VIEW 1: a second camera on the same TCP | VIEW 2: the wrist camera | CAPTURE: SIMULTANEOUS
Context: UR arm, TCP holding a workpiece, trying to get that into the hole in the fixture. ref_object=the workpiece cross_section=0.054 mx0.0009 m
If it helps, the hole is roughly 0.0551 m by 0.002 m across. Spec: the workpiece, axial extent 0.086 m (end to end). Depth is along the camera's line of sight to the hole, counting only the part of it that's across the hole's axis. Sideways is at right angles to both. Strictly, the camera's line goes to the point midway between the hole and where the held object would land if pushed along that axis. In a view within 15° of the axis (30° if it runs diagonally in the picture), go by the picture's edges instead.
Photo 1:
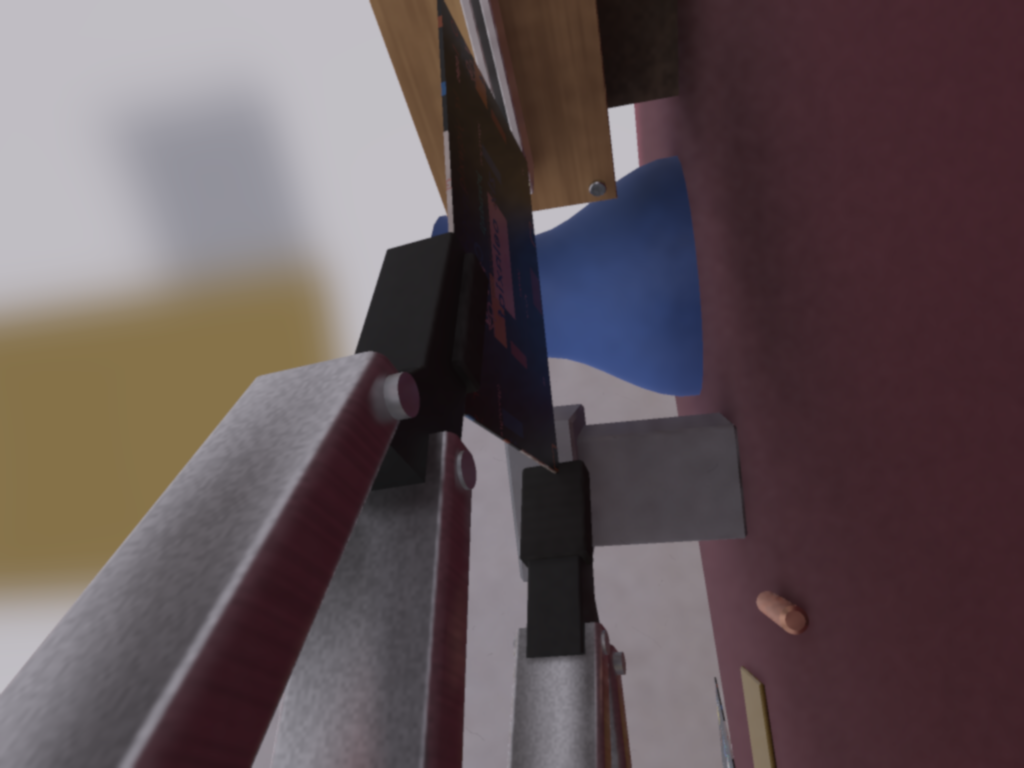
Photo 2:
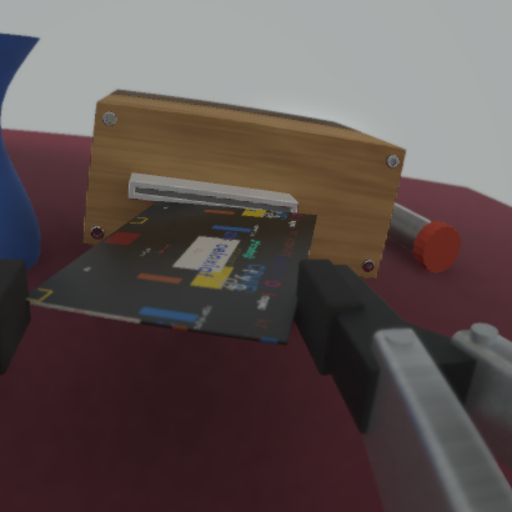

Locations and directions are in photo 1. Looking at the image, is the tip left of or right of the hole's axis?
Left
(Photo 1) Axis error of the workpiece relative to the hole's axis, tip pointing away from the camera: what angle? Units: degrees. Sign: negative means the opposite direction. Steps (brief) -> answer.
Tip at [489, 91]
50 mm back along its center line: [505, 280]
If it were straight, that would be at [473, 229]
The difference has a component of 56.4 px away from the camera
At about 3.92 px/mm, that's 56.4 / 3.92 = 14.4 mm
Its tail end leans asin(14.4 / 50) = 17° that way, so its tip points toward the camera
=> -17
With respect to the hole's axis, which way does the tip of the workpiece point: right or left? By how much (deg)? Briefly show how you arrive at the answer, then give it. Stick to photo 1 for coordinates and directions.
Tip at [489, 91]
50 mm back along its center line: [505, 280]
If it were straight, that would be at [473, 229]
The difference has a component of 37.4 px right
At about 5.12 px/mm, that's 37.4 / 5.12 = 7.3 mm
Its tail end leans asin(7.3 / 50) = 8° that way, so its tip points left
=> Left, 8 deg
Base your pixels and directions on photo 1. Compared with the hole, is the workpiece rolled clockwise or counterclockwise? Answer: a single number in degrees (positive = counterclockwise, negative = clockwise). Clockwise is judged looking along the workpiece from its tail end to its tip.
8
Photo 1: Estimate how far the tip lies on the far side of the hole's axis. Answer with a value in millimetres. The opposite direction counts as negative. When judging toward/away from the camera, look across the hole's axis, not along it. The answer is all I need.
-5.7
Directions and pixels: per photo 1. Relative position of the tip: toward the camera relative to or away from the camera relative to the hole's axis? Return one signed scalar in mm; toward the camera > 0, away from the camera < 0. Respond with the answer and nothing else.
5.7
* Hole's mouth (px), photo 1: [498, 96]
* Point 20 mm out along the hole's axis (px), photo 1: [494, 141]
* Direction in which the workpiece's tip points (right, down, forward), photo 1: [-0.08, -0.94, 0.34]
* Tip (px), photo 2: [235, 208]
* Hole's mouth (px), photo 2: [214, 200]
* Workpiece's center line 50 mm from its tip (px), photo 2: [194, 259]
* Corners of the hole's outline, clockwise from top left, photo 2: [136, 187], [290, 208], [289, 213], [135, 193]
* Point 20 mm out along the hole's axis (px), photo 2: [220, 216]
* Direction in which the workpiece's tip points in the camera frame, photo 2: [0.32, -0.27, 0.91]
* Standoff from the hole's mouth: 8.8 mm
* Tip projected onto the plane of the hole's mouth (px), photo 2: [232, 202]
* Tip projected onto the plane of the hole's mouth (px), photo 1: [491, 72]
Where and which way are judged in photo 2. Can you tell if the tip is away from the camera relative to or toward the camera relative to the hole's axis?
Away
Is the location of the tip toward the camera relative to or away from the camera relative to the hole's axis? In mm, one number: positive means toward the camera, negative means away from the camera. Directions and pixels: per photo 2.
-3.0
